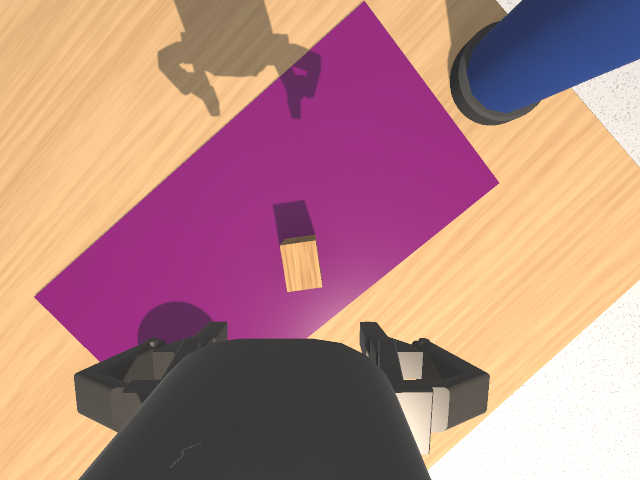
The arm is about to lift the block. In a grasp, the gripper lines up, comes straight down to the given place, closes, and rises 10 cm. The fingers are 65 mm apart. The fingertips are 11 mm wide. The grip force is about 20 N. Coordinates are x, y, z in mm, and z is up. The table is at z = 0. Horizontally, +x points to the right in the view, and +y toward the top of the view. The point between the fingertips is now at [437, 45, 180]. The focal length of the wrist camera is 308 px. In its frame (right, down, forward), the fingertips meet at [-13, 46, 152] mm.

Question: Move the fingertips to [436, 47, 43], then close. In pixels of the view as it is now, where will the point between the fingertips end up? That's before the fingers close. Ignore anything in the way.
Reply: [302, 266]

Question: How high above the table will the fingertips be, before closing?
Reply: 43 mm

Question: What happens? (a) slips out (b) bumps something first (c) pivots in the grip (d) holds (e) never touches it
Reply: d

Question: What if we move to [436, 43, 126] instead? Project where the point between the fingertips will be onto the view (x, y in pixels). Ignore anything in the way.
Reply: [298, 299]

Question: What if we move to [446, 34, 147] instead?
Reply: [312, 326]

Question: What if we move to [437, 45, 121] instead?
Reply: [299, 295]

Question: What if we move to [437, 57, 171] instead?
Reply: [294, 303]

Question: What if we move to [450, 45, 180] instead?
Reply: [319, 332]

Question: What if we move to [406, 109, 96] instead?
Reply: [257, 200]

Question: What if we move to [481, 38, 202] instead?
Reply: [392, 369]

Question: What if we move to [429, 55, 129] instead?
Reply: [286, 285]
